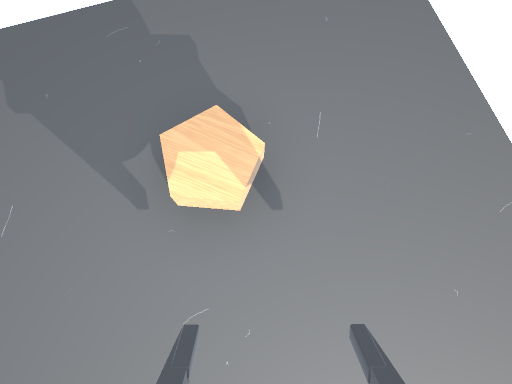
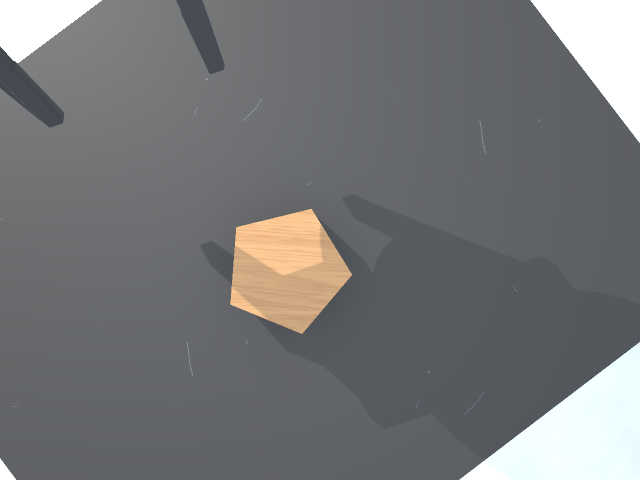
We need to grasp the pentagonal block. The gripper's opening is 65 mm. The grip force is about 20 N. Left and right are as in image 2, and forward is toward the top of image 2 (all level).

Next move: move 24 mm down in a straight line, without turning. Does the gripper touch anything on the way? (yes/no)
no
